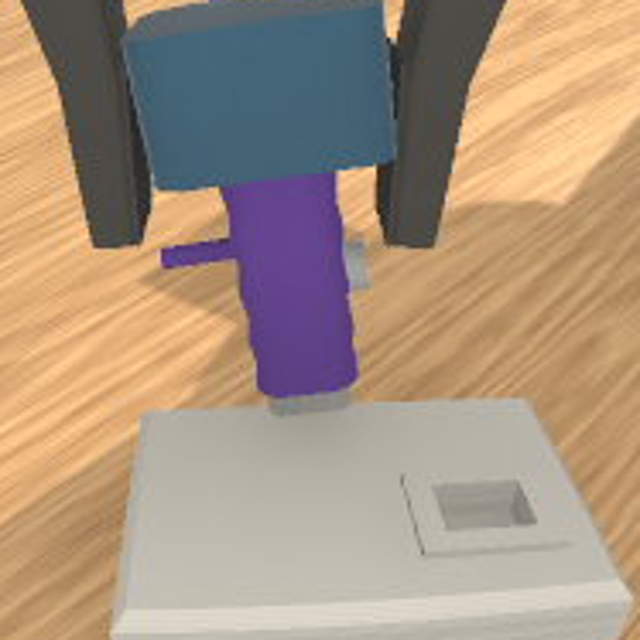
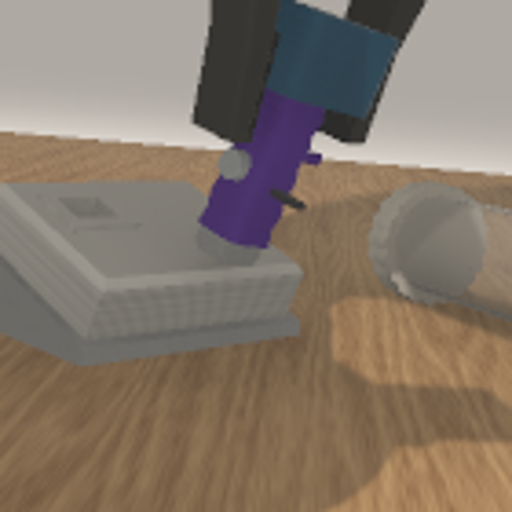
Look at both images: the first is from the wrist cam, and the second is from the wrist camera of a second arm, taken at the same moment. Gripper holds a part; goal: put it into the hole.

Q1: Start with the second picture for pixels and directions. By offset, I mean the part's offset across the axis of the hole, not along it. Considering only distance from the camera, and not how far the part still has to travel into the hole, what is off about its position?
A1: It is too close to the camera

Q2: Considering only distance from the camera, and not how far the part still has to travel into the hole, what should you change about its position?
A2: Move it farther from the camera

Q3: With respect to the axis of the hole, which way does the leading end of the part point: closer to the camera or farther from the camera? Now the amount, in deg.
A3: 8 deg closer

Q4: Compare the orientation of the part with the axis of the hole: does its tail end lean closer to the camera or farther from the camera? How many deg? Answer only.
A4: 8 deg farther

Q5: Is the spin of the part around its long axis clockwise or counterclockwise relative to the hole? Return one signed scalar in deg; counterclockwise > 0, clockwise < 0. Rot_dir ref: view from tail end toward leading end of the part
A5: -2

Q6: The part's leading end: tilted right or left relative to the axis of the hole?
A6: Left
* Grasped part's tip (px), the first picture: (310, 397)
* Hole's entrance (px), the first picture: (483, 504)
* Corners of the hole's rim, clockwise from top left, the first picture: (430, 484), (518, 479), (538, 524), (446, 531)
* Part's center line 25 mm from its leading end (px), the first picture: (289, 251)
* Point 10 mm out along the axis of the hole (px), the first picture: (495, 442)
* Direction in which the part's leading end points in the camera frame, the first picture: [0.15, 0.77, 0.62]
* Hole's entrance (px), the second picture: (87, 207)
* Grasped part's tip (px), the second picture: (223, 256)
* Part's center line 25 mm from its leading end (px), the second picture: (266, 155)
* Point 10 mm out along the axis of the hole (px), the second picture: (100, 169)
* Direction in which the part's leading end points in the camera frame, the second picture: [-0.34, 0.91, 0.22]
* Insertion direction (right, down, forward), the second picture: [-0.28, 0.89, 0.35]
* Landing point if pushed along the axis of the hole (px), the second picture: (221, 260)
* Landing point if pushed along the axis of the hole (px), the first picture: (310, 403)

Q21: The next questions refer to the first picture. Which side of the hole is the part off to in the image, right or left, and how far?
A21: Left, 25.7 mm

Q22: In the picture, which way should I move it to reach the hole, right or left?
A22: right

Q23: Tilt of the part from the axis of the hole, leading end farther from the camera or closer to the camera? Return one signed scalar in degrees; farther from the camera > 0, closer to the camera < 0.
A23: 6

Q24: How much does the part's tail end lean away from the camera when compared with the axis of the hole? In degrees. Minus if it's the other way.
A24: -6

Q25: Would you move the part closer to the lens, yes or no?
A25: Yes
